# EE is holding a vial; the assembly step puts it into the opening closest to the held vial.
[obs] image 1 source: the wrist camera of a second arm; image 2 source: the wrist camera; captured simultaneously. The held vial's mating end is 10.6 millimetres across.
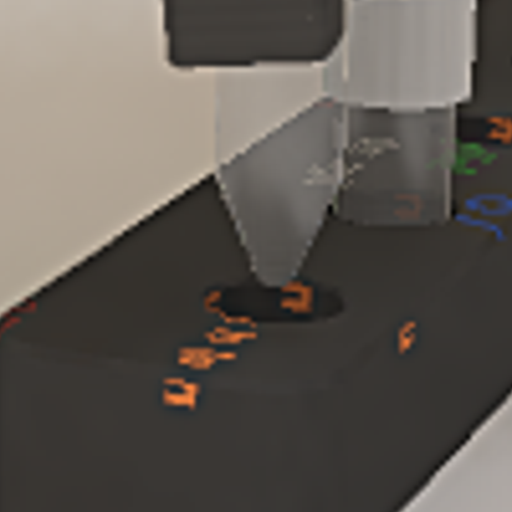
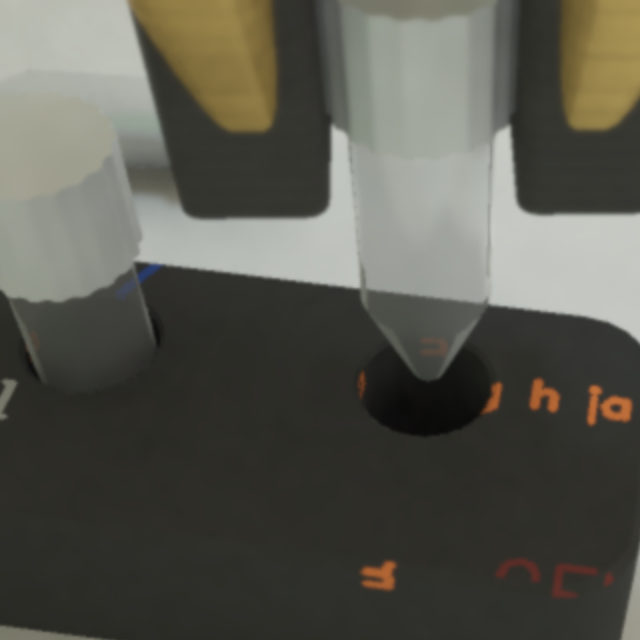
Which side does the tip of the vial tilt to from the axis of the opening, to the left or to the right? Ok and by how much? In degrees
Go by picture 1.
0 degrees
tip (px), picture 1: (275, 281)
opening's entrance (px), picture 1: (275, 299)
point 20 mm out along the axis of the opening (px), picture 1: (282, 70)
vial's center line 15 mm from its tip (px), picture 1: (280, 110)
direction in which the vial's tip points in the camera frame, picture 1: [0.03, 0.95, 0.32]
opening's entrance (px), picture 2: (425, 382)
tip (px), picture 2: (428, 369)
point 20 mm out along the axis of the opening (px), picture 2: (419, 203)
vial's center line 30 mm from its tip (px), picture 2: (419, 68)
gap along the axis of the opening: 2 mm
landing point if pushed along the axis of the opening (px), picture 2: (428, 382)
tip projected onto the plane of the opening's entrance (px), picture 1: (274, 300)
